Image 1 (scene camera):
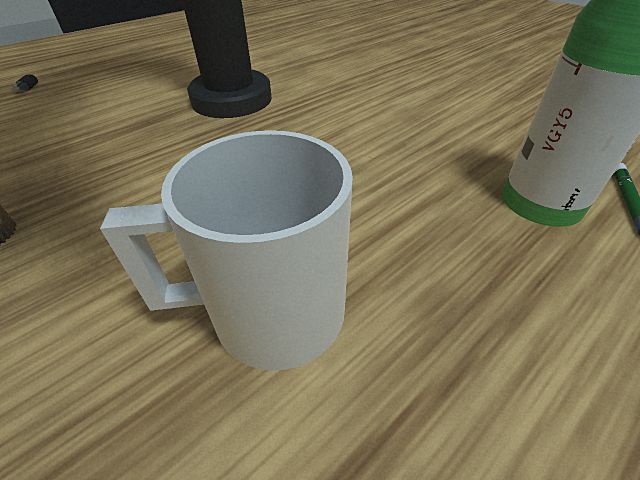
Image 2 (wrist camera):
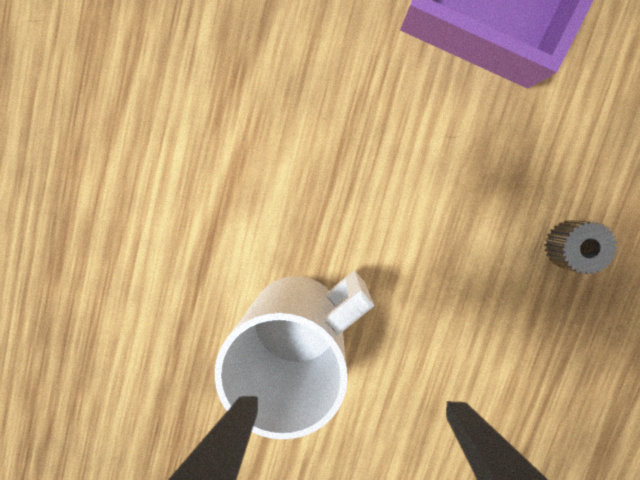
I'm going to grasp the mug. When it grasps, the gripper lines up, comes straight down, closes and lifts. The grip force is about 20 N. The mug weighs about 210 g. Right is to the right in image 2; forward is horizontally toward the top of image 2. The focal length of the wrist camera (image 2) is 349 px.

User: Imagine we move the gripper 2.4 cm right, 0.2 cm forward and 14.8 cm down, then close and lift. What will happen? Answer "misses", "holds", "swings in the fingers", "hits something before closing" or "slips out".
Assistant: hits something before closing

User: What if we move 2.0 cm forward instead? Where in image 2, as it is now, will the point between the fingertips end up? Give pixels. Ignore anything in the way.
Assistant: [352, 347]

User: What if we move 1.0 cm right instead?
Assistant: [381, 406]
